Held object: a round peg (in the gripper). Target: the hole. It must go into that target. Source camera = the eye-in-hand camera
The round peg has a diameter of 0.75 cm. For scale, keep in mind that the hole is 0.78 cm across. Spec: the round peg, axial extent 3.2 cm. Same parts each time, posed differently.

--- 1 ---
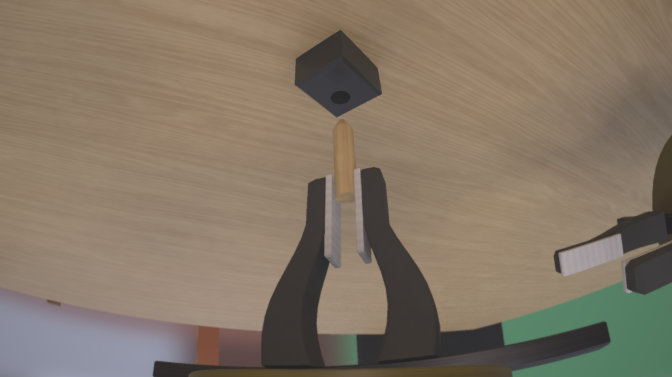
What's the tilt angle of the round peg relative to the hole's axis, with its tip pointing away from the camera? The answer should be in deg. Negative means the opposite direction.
0
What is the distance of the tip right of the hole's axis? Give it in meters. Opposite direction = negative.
0.0000
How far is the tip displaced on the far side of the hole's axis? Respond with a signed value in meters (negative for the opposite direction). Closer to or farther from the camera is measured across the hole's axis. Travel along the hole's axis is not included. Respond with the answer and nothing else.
0.0000
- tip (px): [342, 120]

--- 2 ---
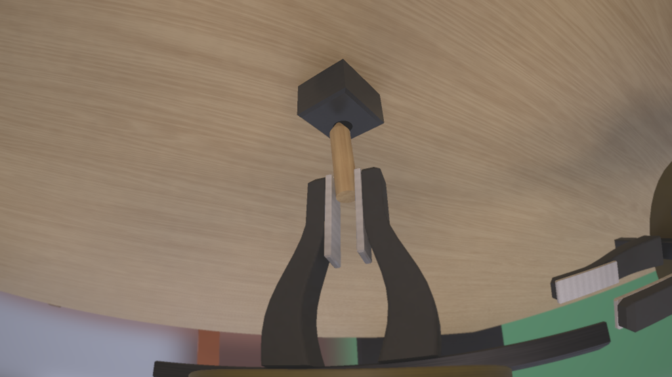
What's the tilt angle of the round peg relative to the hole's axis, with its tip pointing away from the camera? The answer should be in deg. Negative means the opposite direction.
+4
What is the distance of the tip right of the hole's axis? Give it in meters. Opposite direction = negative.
-0.0015
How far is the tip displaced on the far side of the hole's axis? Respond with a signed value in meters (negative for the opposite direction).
-0.0054
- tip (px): [338, 124]

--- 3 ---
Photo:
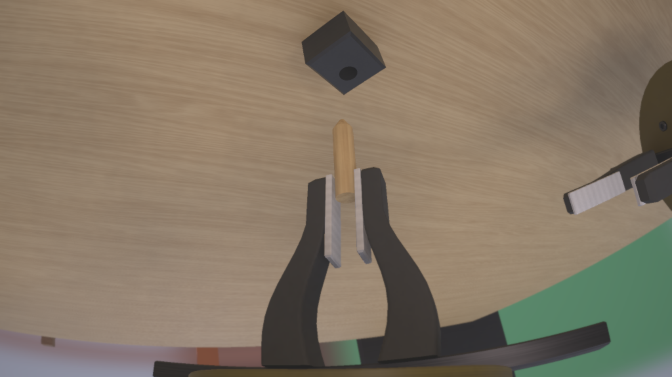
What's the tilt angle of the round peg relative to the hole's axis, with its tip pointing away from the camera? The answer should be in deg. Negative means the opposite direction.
-1
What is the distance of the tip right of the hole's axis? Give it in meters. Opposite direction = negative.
-0.0071
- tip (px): [342, 120]

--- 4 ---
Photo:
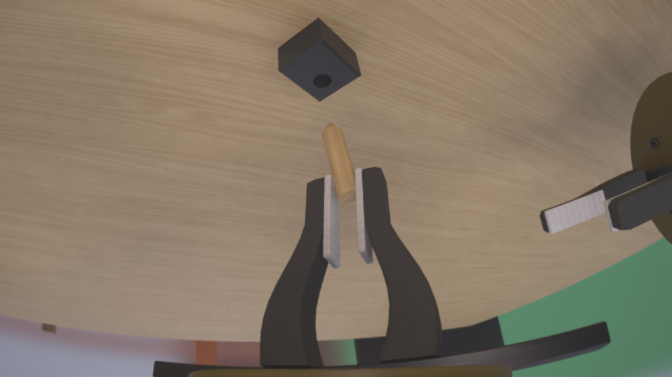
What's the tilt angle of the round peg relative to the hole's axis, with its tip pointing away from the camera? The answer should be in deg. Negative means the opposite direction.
+2
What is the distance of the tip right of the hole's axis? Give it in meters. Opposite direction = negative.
+0.0004
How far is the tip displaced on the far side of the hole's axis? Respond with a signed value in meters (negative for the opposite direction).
+0.0012
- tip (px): [329, 125]

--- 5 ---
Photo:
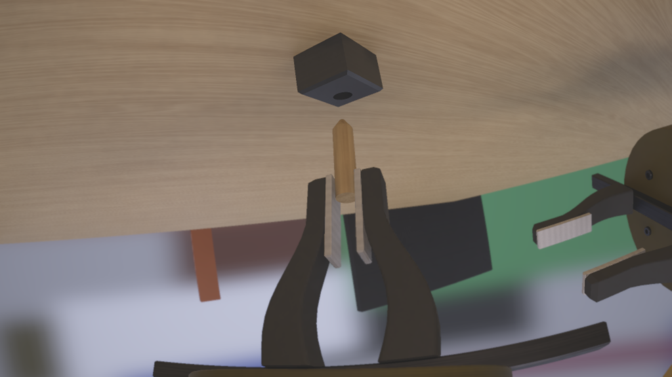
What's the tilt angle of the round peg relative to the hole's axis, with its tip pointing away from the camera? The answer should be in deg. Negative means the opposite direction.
+22
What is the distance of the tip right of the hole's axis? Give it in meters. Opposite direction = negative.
-0.0018
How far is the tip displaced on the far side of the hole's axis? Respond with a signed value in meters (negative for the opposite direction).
-0.0058
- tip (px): [342, 120]

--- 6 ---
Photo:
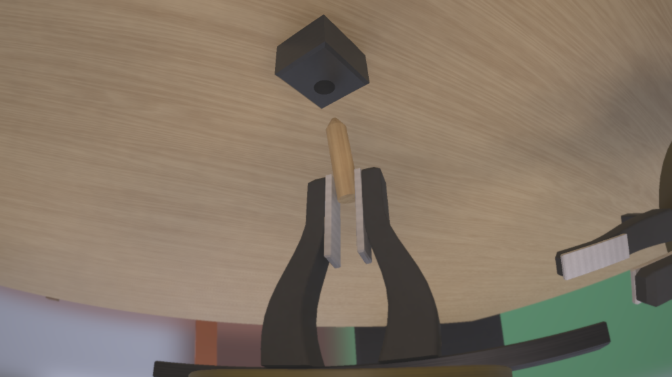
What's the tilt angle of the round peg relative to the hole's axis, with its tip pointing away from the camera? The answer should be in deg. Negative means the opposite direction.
-2
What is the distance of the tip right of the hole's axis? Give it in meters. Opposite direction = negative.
+0.0030
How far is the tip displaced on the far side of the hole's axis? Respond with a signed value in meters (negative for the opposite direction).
+0.0085
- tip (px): [334, 119]

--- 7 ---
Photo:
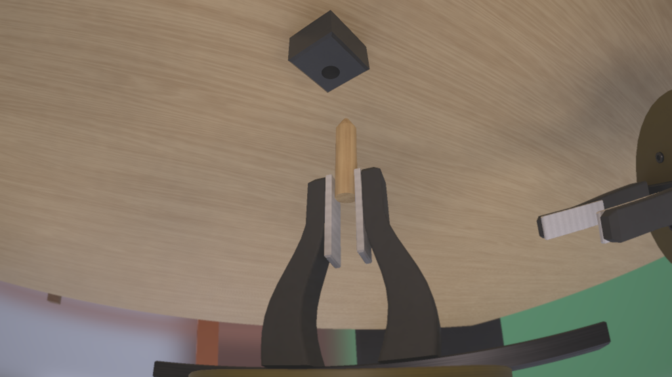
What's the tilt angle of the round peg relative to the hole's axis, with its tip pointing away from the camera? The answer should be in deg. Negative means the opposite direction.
-1
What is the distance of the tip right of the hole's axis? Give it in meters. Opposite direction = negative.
+0.0048
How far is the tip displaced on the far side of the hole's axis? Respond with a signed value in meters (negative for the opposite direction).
-0.0009
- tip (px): [346, 119]

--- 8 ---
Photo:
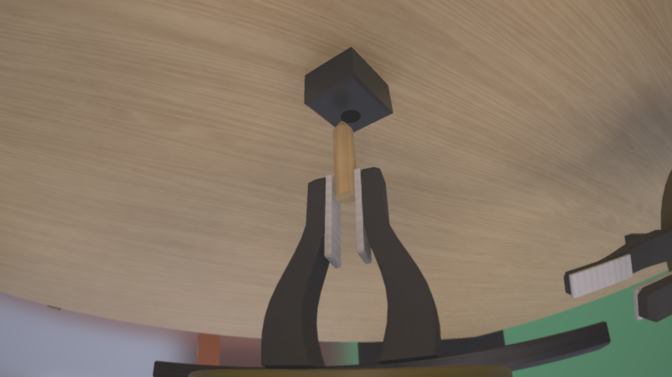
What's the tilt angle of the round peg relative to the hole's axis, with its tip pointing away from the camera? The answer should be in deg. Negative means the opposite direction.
+2
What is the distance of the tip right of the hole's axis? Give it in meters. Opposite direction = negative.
-0.0033
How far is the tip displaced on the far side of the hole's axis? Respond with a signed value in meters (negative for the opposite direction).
-0.0009
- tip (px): [342, 123]
